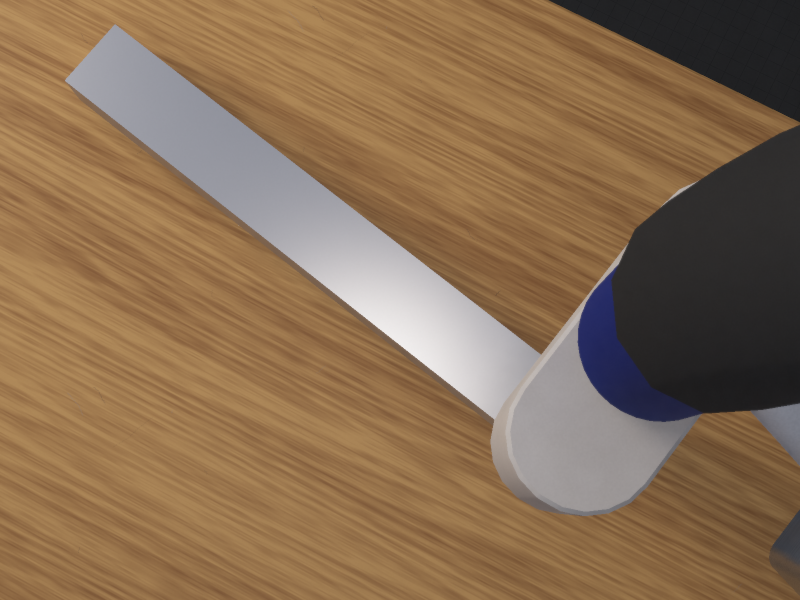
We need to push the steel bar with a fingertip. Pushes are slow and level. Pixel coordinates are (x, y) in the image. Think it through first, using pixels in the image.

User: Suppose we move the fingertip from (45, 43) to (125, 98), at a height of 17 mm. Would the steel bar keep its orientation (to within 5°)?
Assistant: Center of mass: (304, 224)
Looking along the push, its line passes 1 mm left of the center of mass.
That leaves almost no lever to turn it.
Answer: Yes.
